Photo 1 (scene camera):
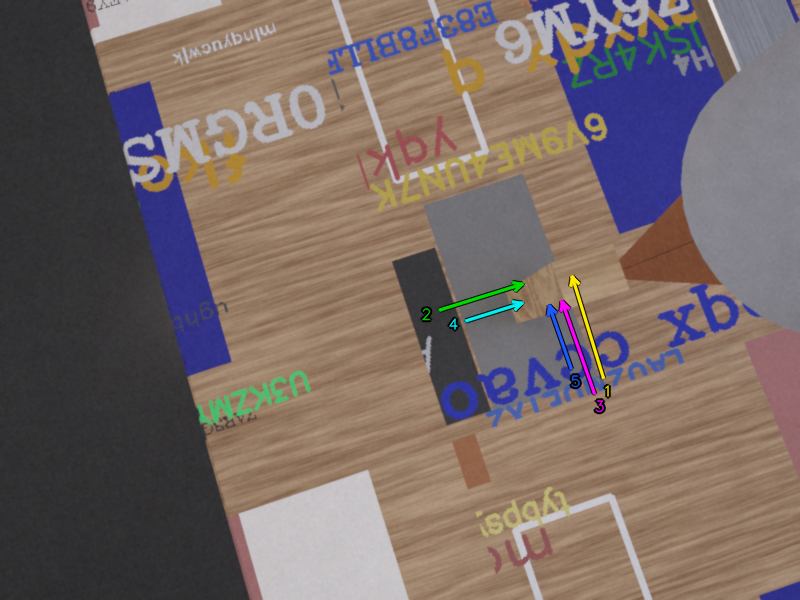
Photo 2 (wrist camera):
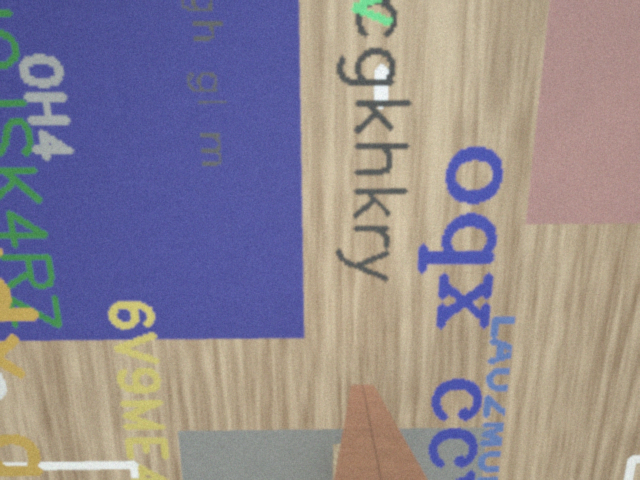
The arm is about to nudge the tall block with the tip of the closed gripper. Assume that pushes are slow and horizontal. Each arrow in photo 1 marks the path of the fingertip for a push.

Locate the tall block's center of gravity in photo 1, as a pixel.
(556, 290)

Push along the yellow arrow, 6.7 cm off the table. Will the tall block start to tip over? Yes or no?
Yes
